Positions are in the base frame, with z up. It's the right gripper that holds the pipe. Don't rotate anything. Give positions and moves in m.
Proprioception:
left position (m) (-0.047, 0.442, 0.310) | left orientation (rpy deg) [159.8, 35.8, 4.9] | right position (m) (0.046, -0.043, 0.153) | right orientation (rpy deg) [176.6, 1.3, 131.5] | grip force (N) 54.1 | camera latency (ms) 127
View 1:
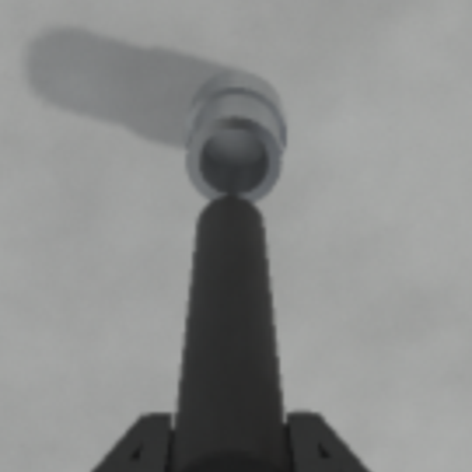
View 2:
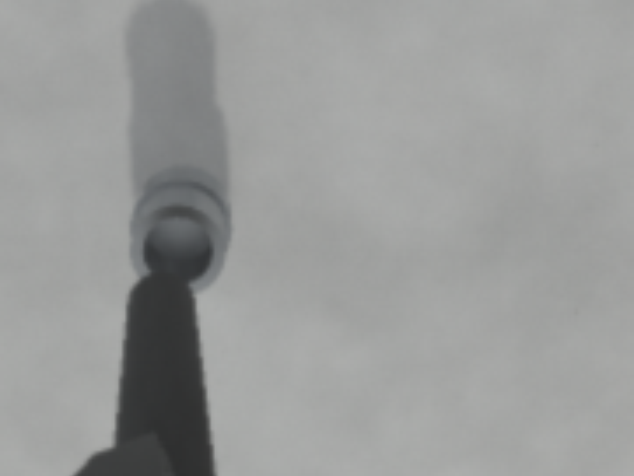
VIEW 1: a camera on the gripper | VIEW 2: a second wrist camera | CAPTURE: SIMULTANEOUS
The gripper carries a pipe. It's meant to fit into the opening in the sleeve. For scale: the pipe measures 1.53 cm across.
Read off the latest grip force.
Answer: 54.1 N
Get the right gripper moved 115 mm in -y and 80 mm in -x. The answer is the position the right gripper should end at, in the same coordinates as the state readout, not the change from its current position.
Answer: (-0.034, -0.158, 0.153)
